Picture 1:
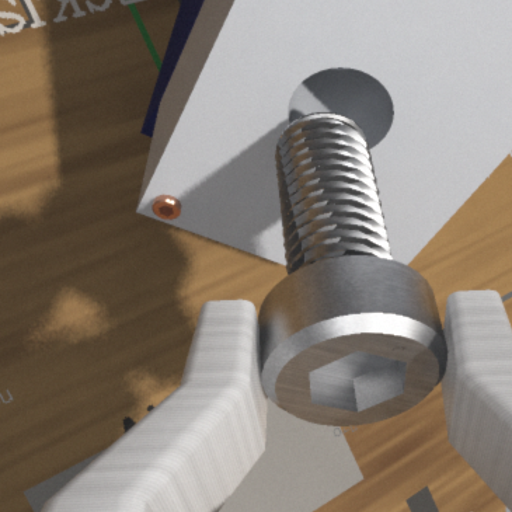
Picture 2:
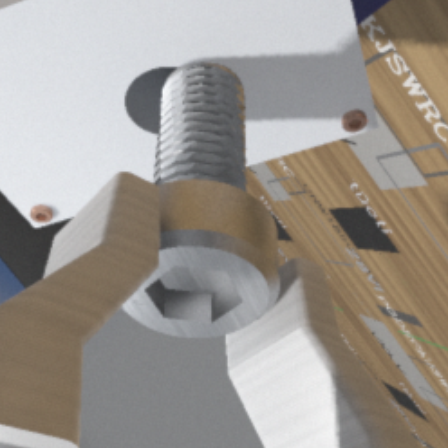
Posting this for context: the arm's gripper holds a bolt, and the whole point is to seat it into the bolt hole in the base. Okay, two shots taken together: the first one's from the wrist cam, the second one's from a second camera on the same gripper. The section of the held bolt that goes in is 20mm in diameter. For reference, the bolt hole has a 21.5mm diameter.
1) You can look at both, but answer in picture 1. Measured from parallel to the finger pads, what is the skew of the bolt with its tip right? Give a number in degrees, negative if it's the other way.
-5.2
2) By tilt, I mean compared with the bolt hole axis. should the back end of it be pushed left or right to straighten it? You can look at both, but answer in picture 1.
left
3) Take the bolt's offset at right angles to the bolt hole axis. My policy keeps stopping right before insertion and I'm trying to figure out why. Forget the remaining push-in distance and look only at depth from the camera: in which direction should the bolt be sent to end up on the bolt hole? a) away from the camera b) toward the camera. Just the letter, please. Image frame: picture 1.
b
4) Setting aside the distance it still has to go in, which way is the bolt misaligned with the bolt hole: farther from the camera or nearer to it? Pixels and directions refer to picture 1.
Farther
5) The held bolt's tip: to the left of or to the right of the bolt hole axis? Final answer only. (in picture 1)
Left
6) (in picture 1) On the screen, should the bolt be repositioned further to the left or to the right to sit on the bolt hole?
It should be repositioned further to the right.
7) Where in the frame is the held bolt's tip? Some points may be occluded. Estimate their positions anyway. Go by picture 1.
x=321, y=148
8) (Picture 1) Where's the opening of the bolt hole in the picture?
x=341, y=114
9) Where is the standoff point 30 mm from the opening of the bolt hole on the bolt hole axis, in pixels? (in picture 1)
x=343, y=217
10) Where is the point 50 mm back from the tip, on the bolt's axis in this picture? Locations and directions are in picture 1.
x=350, y=336
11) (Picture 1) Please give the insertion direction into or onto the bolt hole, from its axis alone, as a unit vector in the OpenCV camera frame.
[-0.04, -0.79, 0.61]
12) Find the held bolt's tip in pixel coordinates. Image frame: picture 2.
x=203, y=94
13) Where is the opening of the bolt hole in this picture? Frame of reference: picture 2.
x=169, y=103
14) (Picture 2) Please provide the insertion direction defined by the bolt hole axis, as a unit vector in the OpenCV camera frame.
[-0.06, -0.80, 0.60]
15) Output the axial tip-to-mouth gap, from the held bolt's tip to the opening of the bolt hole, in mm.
1.1 mm
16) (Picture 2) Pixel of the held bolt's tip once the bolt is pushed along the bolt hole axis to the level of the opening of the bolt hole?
x=203, y=91
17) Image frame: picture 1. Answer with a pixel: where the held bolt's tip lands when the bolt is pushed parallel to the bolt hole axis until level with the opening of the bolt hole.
x=321, y=145
